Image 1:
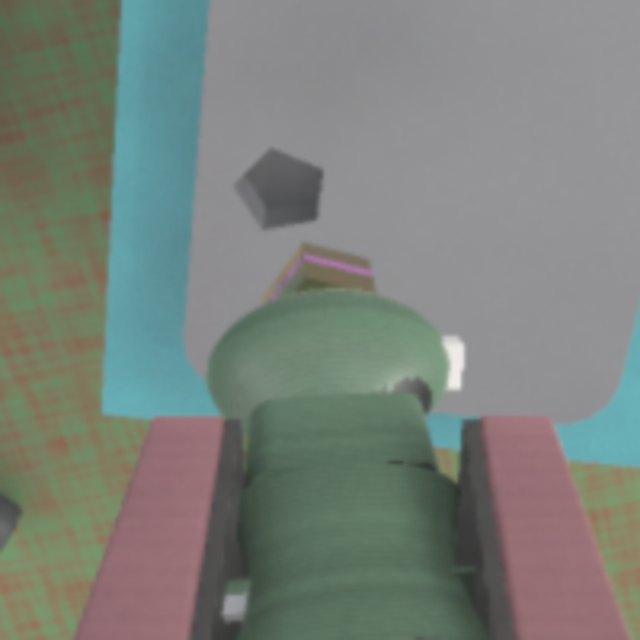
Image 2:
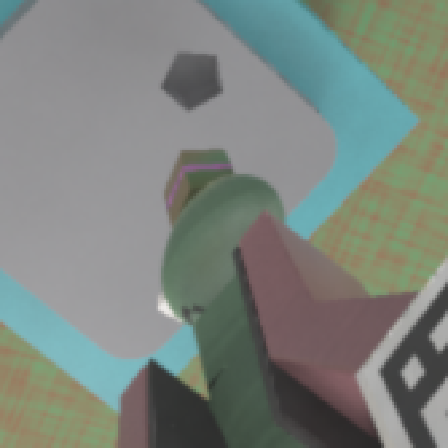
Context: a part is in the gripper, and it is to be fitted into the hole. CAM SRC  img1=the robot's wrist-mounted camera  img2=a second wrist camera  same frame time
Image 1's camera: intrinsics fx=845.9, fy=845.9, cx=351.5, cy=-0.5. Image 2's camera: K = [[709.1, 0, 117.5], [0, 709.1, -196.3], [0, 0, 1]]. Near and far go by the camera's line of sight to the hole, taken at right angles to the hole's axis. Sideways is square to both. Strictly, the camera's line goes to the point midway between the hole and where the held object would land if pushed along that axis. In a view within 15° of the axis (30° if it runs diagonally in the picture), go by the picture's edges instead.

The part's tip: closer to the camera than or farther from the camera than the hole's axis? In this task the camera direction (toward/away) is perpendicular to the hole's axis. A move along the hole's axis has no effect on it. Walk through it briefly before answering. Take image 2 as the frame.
Image 2: tip at (199, 174), hole at (193, 79)
Image 1: tip at (320, 287), hole at (281, 191)
Let g be the gap along the axis, d the offset away from image 2's camera, and s the offset to the right in image 2
s ≈ -6.2 mm
In image 2 it looks 15.8 mm out along the axis: 0.49 g + 0.87 d + 0.03 s = 15.8
In image 1 it looks 11.3 mm out along the axis: 0.48 g - 0.82 d - 0.32 s = 11.3
Solving: g = 25.9 mm, d = 3.8 mm
So: farther
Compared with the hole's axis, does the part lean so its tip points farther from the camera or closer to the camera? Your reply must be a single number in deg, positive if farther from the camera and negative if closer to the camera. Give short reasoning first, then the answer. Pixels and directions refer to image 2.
If it were straight, the part would be seen about 36° from end-on
It's seen about 43° from end-on
Its rear end leans 43 - 36 = 7° farther from the camera, so its tip points closer to the camera
So: -7
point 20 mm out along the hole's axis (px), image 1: (269, 261)
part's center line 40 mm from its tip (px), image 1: (348, 532)
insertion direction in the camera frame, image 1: [0.00, -0.27, 0.96]
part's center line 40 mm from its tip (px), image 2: (265, 386)
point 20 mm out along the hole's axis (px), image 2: (214, 128)
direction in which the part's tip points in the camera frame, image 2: [-0.12, -0.23, 0.97]
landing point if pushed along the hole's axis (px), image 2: (173, 104)
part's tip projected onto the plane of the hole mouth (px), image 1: (326, 191)
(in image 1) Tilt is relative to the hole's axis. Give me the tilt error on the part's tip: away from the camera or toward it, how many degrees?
Away from the camera, 5°
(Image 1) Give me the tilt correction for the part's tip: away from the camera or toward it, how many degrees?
Toward the camera, 5°
